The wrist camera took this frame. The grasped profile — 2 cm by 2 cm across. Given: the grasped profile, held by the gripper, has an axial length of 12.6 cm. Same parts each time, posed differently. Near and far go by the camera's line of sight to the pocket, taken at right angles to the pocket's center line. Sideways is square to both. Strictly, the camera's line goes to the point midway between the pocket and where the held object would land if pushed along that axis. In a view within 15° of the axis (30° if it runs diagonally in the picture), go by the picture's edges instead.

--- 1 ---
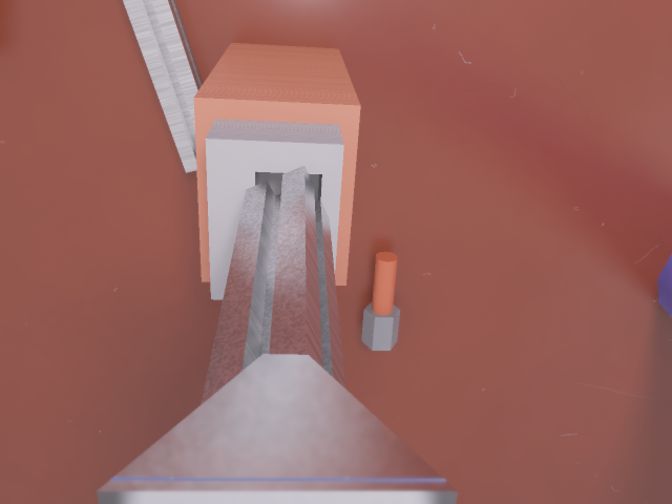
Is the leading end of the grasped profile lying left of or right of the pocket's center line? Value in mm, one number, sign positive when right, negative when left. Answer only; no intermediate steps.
+0.1
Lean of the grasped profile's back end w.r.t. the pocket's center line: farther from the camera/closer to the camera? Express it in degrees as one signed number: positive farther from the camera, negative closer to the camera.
+2
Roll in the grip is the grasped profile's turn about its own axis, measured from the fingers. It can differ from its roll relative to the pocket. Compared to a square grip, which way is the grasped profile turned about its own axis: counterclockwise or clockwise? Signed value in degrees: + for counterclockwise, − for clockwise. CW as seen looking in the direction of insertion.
+26
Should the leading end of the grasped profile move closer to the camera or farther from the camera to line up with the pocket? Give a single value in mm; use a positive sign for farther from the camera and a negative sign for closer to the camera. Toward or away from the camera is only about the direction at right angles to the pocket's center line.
+0.1
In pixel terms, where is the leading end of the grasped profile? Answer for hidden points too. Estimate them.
(288, 204)
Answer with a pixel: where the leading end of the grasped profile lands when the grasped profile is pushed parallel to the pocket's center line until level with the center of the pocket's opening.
(288, 204)
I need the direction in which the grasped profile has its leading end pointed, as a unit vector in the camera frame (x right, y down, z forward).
[-0.05, -0.47, 0.88]

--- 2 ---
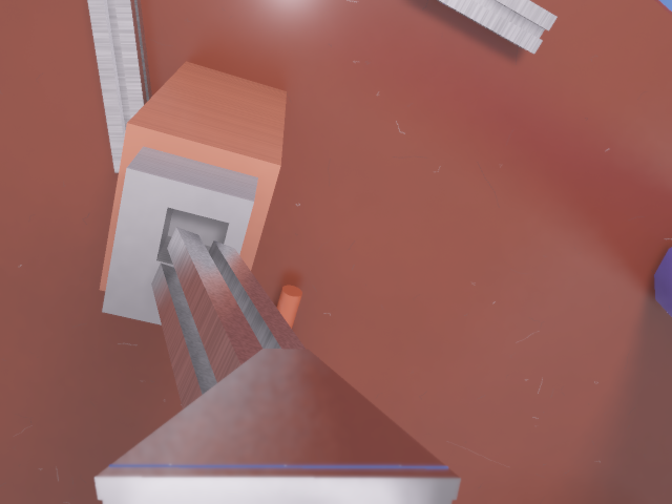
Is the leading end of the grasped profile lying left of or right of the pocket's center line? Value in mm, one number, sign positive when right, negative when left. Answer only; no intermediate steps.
+2.9
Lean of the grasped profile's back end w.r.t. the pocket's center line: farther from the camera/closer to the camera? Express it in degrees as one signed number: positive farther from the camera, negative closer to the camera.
-14
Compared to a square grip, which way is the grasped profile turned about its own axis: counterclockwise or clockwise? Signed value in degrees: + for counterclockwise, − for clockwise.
-27
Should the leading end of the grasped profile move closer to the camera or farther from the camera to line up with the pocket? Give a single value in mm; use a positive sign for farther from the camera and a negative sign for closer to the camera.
0.0
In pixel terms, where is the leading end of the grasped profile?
(193, 265)
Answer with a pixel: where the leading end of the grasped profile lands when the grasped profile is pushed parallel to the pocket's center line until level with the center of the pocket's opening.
(200, 244)
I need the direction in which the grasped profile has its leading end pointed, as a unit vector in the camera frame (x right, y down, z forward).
[-0.35, -0.30, 0.89]

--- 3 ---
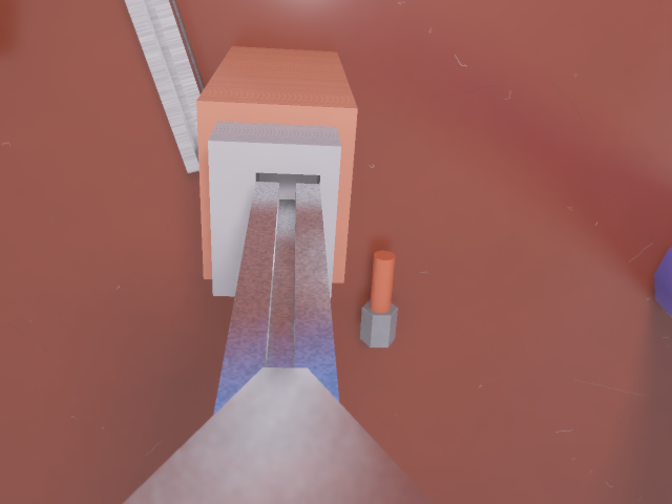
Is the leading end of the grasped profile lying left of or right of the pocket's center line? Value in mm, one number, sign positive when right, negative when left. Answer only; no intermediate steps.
0.0
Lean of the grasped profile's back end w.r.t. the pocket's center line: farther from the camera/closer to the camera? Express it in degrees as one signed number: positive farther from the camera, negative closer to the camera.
0
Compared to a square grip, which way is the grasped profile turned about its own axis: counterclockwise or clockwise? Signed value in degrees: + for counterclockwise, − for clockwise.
0
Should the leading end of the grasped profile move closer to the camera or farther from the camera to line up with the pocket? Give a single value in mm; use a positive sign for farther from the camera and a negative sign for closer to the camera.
0.0
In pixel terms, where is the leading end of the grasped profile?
(286, 212)
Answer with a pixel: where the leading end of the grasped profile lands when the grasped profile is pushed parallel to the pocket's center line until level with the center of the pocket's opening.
(287, 203)
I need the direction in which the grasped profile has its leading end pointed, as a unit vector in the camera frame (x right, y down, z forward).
[-0.05, -0.45, 0.89]

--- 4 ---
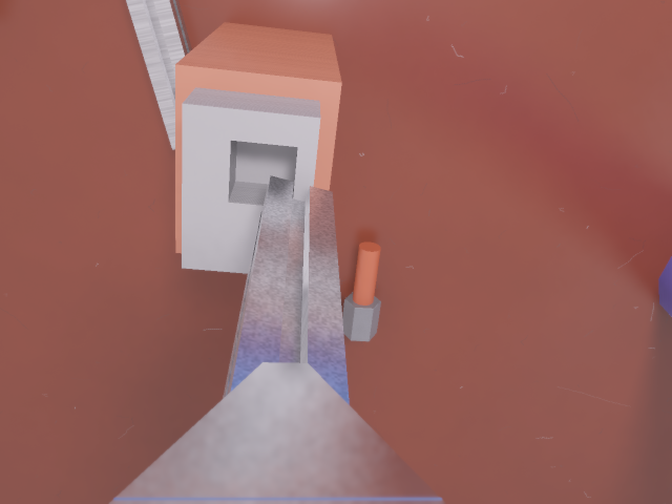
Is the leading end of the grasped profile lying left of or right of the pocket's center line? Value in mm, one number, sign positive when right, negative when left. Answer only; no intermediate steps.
+11.5
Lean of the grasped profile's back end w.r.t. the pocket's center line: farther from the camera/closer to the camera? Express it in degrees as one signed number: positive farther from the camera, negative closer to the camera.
0
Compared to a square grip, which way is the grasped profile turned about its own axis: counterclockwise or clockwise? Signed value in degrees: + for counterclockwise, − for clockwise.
-13
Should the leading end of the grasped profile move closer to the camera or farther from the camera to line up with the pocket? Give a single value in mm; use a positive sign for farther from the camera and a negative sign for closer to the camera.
-9.0
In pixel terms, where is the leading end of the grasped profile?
(293, 212)
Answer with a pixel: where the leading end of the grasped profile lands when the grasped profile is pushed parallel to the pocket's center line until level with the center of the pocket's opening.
(294, 206)
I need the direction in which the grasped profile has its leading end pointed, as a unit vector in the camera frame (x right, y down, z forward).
[-0.03, -0.45, 0.89]
